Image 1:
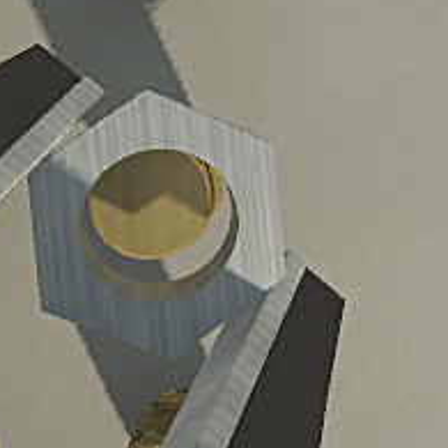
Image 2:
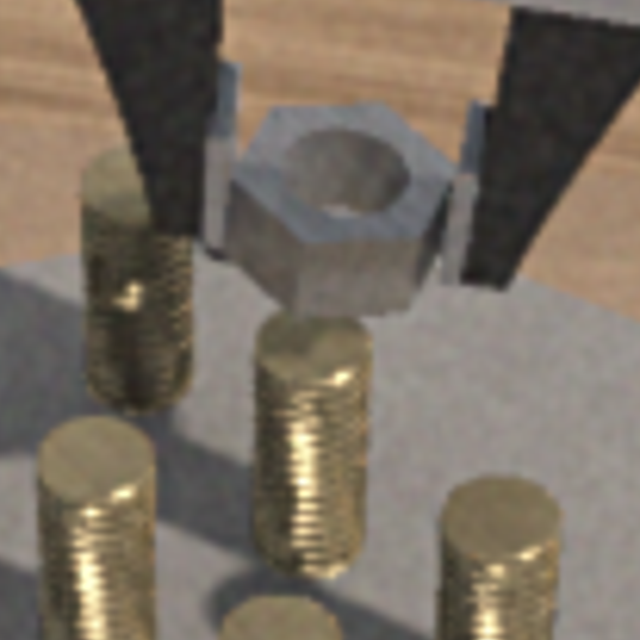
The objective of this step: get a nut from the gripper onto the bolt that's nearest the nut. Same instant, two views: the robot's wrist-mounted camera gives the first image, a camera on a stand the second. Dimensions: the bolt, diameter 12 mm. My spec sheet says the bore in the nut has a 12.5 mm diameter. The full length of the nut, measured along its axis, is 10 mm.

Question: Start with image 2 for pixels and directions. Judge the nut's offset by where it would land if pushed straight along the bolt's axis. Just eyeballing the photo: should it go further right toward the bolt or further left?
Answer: It should go further left.
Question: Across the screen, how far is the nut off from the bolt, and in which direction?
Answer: 1.7 mm to the right
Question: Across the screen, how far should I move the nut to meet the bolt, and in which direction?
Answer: 1.7 mm to the left
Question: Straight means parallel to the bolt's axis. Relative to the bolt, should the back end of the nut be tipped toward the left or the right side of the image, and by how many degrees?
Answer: Toward the left side, 5 degrees
